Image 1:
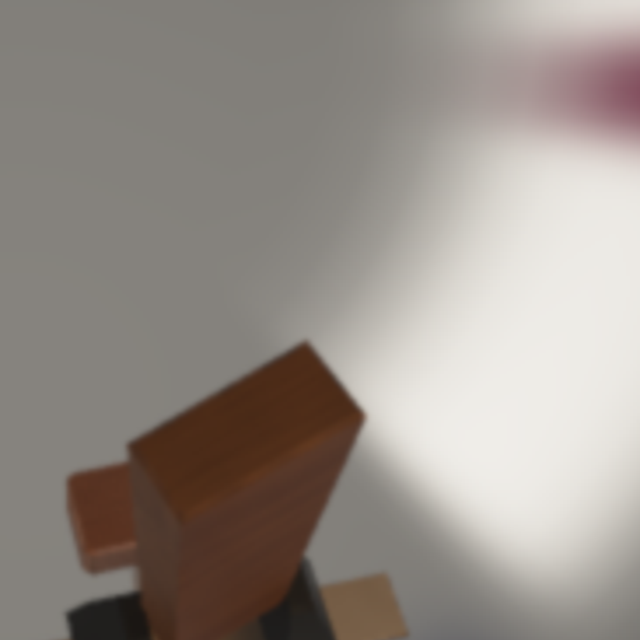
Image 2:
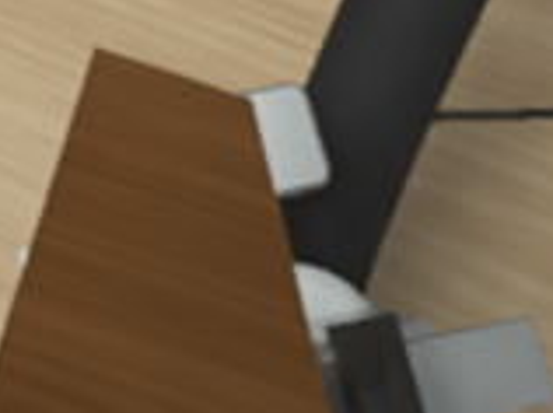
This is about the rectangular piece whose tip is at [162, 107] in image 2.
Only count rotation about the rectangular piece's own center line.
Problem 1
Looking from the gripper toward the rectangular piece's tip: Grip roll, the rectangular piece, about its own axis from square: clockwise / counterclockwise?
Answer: clockwise
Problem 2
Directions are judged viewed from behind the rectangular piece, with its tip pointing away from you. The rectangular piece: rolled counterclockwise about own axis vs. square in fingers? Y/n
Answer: no
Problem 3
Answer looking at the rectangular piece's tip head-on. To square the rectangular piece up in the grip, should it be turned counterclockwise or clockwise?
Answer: clockwise
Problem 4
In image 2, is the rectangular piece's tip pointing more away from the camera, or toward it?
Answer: away
